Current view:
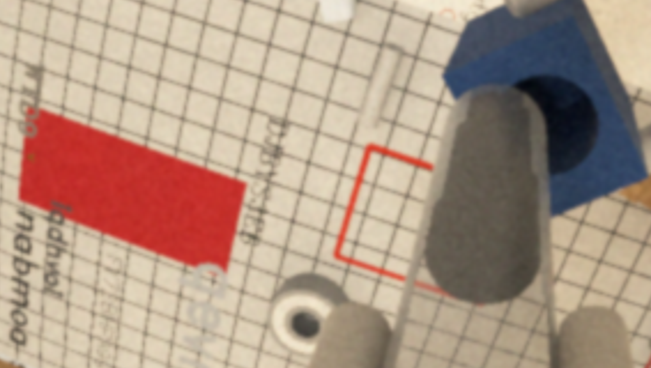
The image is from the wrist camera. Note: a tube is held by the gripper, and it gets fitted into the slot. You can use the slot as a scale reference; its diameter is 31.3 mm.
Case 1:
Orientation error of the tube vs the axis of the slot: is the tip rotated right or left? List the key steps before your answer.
Tip at (495, 131)
50 mm back along its center line: (487, 207)
If it were straight, that would be at (478, 207)
The difference has a component of 8.8 px right
At about 4.35 px/mm, that's 8.8 / 4.35 = 2.0 mm
Its back end leans asin(2.0 / 50) = 2° that way, so its tip points left
Final answer: left
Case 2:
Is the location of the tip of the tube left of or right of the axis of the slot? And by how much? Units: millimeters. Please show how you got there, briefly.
Tip at (495, 131), slot at (545, 126)
Gap along the axis ≈ 6.3 mm
Pushed straight in, it lands at (496, 123)
Its miss has a component of 48.4 px left
Scale that way ≈ 3.45 px/mm
Offset = 48.4 / 3.45 = 14.0 mm
Final answer: left, 14.0 mm
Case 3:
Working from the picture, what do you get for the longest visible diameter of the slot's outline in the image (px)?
108 px
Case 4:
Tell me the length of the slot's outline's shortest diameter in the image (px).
100 px
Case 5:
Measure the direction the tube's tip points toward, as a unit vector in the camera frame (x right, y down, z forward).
[0.01, -0.41, 0.91]
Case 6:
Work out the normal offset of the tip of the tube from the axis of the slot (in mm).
14.1 mm
